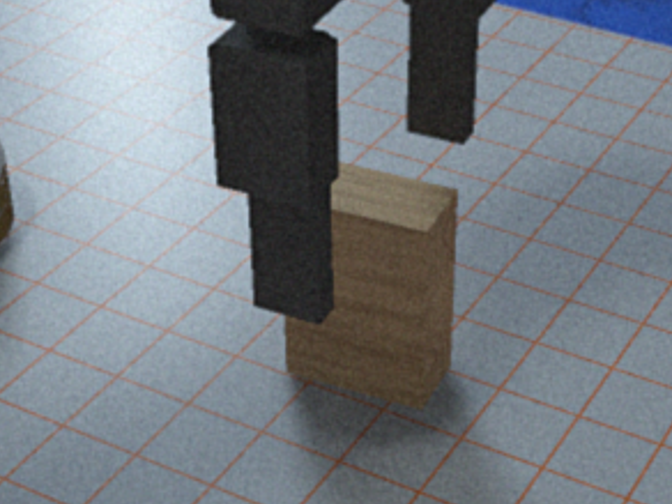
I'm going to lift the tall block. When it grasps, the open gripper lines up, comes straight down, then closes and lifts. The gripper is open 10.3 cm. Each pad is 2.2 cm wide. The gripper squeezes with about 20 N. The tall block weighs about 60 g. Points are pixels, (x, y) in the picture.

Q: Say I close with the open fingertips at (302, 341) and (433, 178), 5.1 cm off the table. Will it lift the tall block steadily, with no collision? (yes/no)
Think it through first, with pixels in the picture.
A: Way in: clear.
The fingers overlap it by 2.2 cm from their tips.
Width at the pads: 2.6 cm
Once gripped, the pads press on it head-on.
Weight: about 60 g
Center of mass: (369, 284), 0.3 cm horizontally from the middle of where it's gripped
The pads can hold that.
Answer: yes
